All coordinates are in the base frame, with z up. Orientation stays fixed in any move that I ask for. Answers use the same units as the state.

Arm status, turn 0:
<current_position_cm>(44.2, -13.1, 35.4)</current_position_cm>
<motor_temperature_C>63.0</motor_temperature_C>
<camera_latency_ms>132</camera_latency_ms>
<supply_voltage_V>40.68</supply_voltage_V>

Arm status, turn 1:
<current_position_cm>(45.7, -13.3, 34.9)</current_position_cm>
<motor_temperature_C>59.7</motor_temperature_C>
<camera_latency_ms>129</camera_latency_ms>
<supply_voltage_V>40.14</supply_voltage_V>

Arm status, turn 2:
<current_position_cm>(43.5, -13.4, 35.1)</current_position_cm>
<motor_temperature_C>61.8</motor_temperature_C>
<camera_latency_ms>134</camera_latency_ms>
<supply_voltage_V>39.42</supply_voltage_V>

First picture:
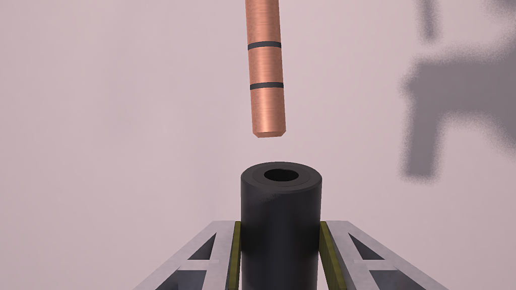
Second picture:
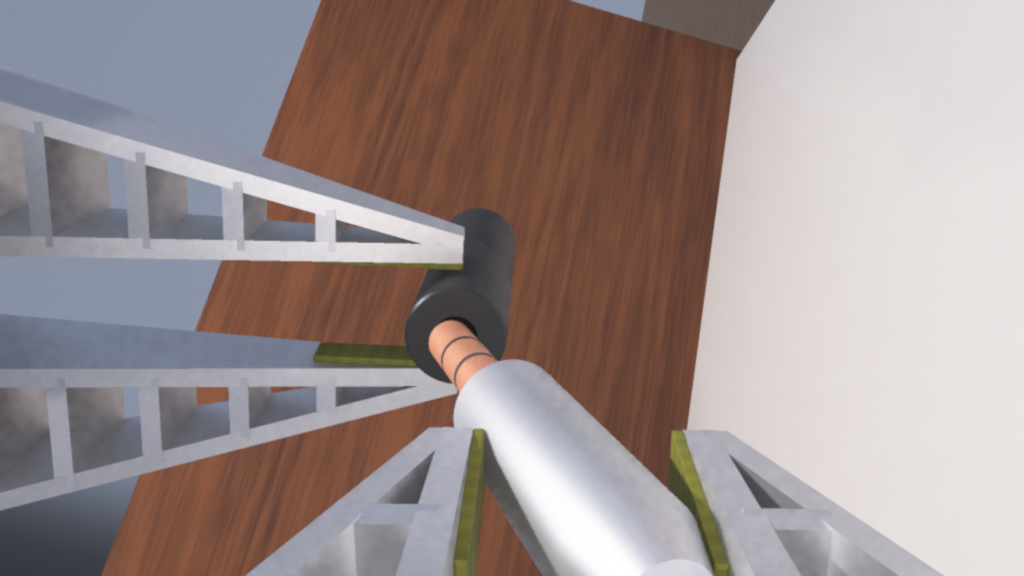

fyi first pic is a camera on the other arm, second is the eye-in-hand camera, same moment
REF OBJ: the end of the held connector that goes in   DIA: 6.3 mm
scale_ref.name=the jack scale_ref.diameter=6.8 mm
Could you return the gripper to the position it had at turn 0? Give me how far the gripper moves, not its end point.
(0.7, 0.3, 0.3)
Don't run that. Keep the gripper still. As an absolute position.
(43.5, -13.4, 35.1)
